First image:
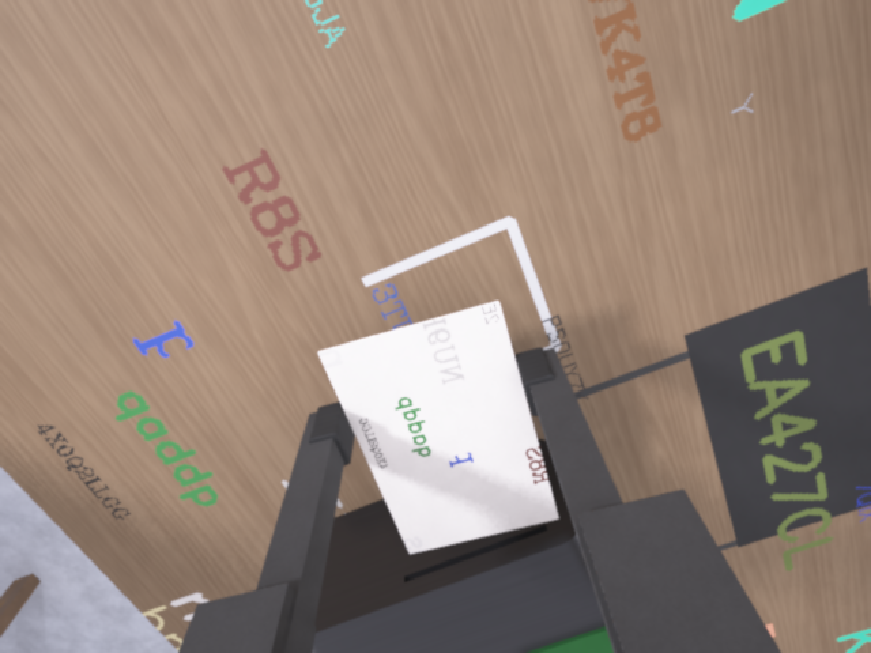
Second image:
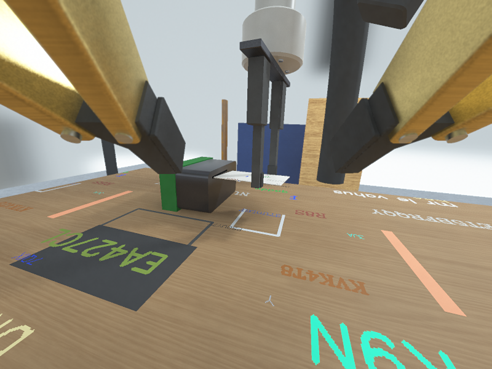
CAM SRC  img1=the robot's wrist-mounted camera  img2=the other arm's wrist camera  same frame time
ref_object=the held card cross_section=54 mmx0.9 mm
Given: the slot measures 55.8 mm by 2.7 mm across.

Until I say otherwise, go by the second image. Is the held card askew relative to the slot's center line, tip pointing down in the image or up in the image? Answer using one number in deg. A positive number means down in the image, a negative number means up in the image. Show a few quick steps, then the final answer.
Tip at (223, 173)
50 mm back along its center line: (257, 177)
If it were straight, that would be at (259, 177)
The difference has a component of 0.4 px down in the image
At about 0.76 px/mm, that's 0.4 / 0.76 = 0.5 mm
Its tail end leans asin(0.5 / 50) = 1° that way, so its tip points up in the image
=> -1

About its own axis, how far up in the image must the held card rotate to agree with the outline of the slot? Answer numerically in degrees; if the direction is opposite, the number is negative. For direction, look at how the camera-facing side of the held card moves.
-1

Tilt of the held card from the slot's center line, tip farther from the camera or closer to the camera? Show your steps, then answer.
If it were straight, the held card would be seen about 69° from end-on
It's seen about 61° from end-on
Its tail end leans 69 - 61 = 8° closer to the camera, so its tip points farther from the camera
=> Farther

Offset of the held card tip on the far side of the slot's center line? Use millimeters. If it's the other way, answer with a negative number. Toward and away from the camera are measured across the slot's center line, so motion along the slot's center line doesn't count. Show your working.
The second image: tip at (223, 173), slot at (220, 173)
The first image: tip at (483, 536), slot at (474, 554)
Let g be the gap along the axis, d the offset away from the second image's camera, and s the offset downward in the second image
s ≈ 0.1 mm
In the second image it looks 4.8 mm out along the axis: 0.93 g + 0.37 d = 4.8
In the first image it looks 5.9 mm across the axis (right is positive): -0.85 d + 0.53 s = 5.9
Solving: g = 7.9 mm, d = -6.9 mm
=> -6.9
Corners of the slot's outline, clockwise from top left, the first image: (404, 576), (545, 524), (547, 530), (404, 582)
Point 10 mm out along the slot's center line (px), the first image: (463, 535)
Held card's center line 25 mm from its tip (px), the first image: (464, 483)
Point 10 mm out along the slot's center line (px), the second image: (227, 174)
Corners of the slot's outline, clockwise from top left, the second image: (212, 176), (227, 169), (227, 170), (212, 178)
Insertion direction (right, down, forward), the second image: [-0.97, -0.11, 0.24]
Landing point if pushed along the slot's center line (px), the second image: (218, 173)
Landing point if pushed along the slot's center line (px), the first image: (491, 551)

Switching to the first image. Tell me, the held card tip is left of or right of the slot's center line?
Right

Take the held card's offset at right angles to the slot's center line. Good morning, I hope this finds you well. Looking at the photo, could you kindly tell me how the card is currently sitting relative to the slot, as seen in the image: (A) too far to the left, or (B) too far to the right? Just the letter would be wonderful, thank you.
B
